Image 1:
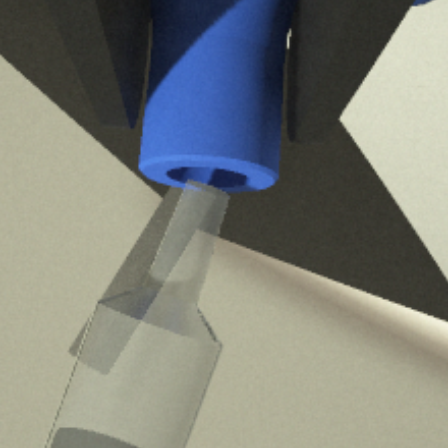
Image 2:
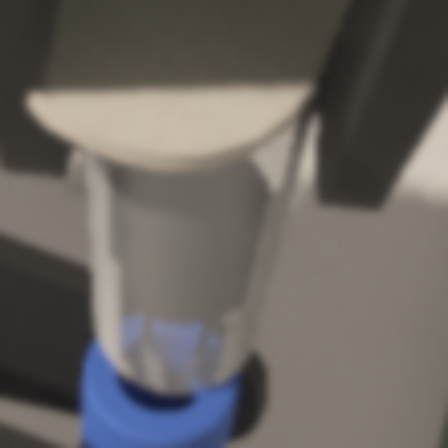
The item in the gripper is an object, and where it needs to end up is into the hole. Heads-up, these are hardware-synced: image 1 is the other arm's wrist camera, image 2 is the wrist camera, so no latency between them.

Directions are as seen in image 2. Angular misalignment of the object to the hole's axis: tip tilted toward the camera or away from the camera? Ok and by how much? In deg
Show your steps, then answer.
If it were straight, the object would be seen about 33° from end-on
It's seen about 18° from end-on
Its tail end leans 33 - 18 = 15° toward the camera, so its tip points away from the camera
Answer: away, 15°
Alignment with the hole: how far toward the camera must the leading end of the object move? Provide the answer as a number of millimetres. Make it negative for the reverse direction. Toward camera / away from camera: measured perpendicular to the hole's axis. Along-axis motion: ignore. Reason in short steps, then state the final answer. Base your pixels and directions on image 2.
Image 2: tip at (171, 370), hole at (162, 373)
Image 1: tip at (208, 188), hole at (208, 177)
Let g be the gap along the axis, d the offset away from image 2's camera, and s the offset to the right in image 2
s ≈ 0.8 mm
In image 2 it looks 0.4 mm out along the axis: 0.54 g + 0.84 d = 0.4
In image 1 it looks 1.1 mm out along the axis: 0.97 g - 0.06 d + 0.22 s = 1.1
Solving: g = 0.9 mm, d = -0.1 mm
Answer: -0.1
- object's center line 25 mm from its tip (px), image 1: (123, 422)
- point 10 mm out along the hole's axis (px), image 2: (171, 309)
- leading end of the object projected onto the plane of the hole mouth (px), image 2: (170, 375)
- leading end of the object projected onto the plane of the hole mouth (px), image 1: (209, 179)
